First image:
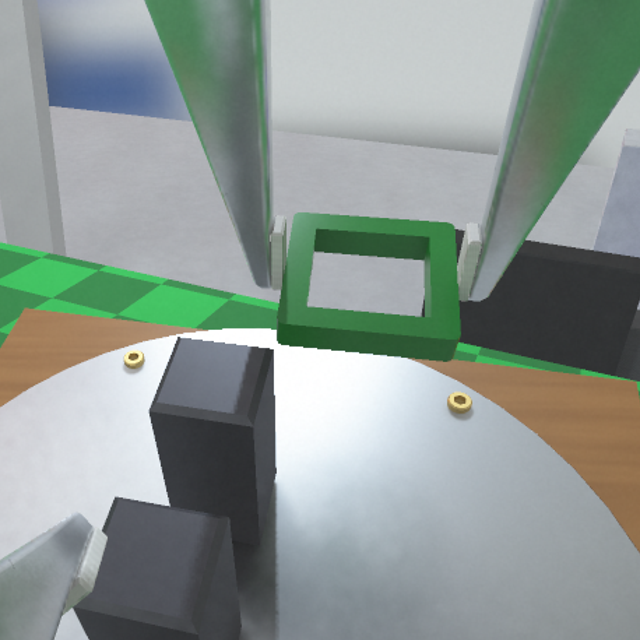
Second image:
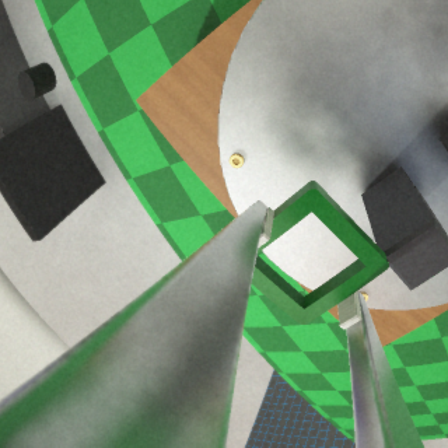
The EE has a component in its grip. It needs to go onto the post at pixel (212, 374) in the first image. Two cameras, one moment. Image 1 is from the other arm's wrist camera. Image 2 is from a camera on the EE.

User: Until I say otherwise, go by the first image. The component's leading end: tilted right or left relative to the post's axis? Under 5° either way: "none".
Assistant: none

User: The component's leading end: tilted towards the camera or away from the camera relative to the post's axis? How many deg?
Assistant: Away, 2.6°

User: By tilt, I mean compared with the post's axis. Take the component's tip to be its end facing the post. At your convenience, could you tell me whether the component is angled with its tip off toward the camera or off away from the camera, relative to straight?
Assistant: Away

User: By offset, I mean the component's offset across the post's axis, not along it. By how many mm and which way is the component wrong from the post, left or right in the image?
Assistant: 30.9 mm right

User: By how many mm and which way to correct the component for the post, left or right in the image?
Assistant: 30.9 mm left

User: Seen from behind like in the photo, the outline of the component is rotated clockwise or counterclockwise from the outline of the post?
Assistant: counterclockwise

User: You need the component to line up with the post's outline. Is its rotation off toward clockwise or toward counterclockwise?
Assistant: It's off toward counterclockwise.

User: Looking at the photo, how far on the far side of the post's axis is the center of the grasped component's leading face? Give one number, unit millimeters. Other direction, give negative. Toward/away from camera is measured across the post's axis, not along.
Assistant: 21.0

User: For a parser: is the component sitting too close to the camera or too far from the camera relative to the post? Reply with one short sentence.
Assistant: It is too far from the camera.

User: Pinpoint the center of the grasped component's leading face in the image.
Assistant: (366, 293)

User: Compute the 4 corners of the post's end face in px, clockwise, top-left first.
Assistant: (181, 337), (265, 347), (247, 415), (156, 402)

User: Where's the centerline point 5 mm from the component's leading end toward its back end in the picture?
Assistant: (369, 275)

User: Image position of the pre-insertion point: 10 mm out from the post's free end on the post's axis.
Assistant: (208, 338)

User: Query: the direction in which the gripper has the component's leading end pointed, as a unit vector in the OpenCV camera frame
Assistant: [0.06, 0.64, 0.77]

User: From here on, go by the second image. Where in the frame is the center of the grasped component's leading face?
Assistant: (307, 253)

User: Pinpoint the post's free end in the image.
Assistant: (423, 258)

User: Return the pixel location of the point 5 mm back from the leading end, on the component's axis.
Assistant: (307, 261)

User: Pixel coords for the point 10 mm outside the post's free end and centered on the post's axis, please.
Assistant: (432, 277)

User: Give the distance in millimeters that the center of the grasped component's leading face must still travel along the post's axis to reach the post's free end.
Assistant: 2.4 mm

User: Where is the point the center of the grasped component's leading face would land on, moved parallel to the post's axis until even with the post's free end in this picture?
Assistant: (307, 248)

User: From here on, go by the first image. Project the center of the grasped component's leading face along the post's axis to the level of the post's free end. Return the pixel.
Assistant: (365, 302)

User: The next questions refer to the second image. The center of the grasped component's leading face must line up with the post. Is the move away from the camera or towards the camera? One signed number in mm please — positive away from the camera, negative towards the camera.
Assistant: 15.3

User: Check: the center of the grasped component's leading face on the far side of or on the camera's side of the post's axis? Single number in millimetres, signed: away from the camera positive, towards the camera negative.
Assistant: -15.3
